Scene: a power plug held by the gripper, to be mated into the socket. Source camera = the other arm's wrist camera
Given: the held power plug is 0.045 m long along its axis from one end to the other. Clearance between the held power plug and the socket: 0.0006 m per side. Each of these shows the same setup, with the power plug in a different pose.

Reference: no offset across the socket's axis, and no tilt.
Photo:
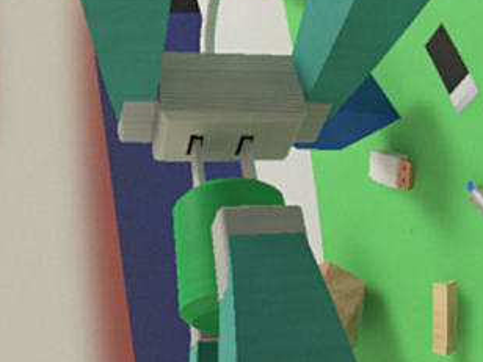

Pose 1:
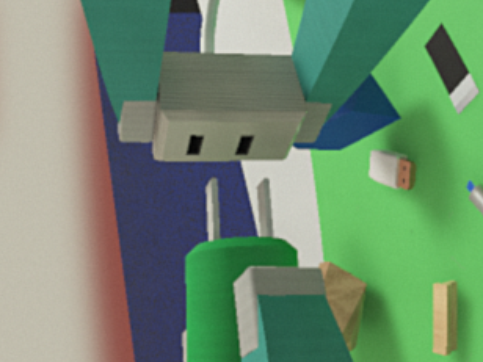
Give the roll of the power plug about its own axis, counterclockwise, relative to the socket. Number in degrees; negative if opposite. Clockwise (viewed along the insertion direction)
1
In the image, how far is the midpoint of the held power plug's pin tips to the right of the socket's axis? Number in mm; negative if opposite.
2.9
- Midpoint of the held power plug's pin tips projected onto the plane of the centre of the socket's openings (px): (231, 146)
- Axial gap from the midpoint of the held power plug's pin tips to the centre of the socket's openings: 10.5 mm

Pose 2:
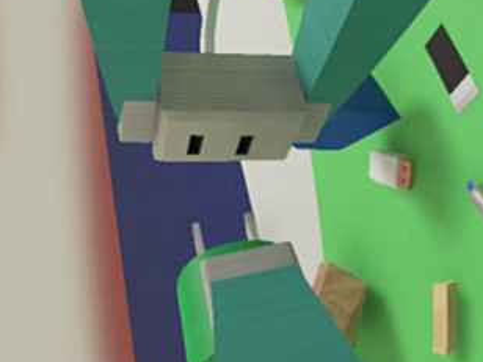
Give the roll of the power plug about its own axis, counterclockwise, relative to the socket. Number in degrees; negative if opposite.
14
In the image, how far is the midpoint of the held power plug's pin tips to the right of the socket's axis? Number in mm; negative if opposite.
-2.1
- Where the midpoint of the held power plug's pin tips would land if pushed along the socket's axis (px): (214, 161)
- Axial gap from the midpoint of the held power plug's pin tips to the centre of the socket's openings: 19.0 mm

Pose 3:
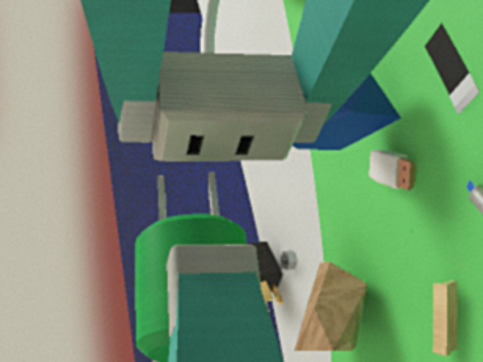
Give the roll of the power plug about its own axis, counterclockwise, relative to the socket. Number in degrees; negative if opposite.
9
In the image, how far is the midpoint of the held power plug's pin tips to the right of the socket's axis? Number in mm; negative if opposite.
-9.5
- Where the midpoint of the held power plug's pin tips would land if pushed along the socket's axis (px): (184, 162)
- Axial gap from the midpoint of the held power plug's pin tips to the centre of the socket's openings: 5.3 mm
